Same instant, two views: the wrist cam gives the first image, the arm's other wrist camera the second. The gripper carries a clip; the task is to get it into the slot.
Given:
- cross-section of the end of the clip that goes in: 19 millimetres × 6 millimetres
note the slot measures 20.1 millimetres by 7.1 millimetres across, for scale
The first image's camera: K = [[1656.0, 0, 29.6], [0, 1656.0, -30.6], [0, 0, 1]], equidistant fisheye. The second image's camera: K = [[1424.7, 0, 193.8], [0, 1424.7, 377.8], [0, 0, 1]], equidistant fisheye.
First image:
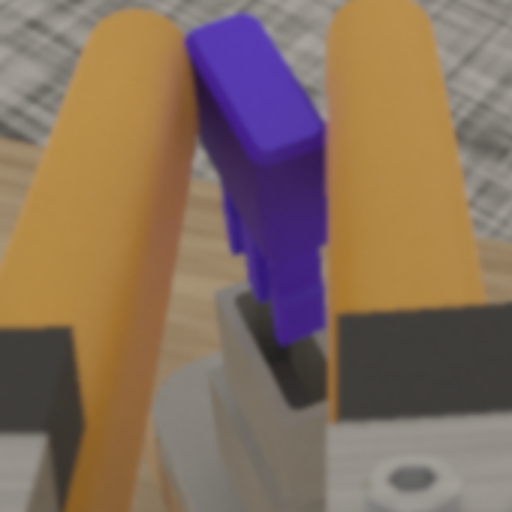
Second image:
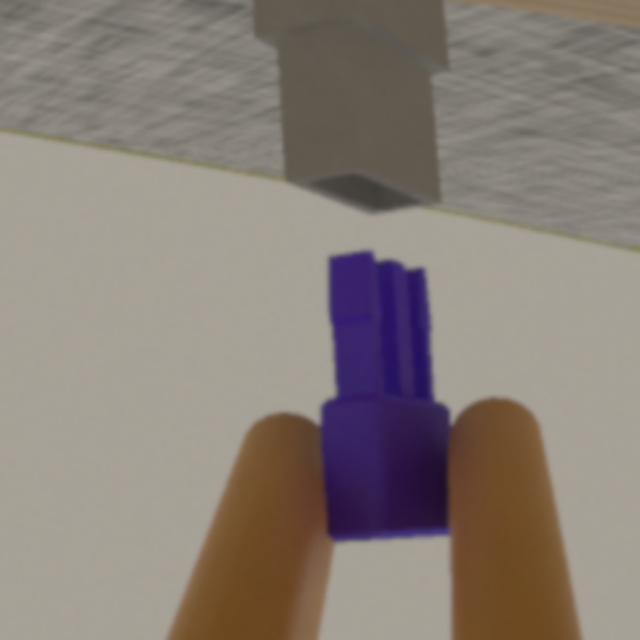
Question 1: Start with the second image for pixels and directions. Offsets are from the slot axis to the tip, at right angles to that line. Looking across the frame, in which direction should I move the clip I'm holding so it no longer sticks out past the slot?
To the left.
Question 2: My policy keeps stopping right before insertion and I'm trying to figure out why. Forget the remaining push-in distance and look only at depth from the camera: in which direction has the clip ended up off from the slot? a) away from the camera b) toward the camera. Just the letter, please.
a
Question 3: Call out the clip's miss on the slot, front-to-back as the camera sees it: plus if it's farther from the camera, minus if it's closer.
+2.2 mm
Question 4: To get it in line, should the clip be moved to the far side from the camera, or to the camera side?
To the camera side, 2.2 mm.
